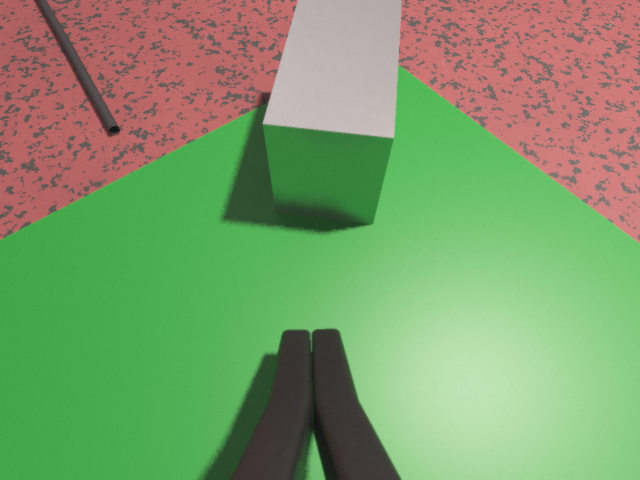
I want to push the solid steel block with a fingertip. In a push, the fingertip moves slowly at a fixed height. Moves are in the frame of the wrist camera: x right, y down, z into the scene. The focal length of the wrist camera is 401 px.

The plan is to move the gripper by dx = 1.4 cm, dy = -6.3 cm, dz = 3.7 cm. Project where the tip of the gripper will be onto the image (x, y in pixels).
(350, 156)

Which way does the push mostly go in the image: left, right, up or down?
up

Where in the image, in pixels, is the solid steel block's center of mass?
(337, 109)

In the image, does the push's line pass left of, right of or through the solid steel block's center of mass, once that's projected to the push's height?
Right of it

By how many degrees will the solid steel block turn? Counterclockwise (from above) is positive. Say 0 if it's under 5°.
12

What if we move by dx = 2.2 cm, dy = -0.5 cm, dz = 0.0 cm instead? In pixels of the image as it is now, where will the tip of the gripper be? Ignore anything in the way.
(386, 330)

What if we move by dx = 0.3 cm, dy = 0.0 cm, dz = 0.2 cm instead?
(320, 345)
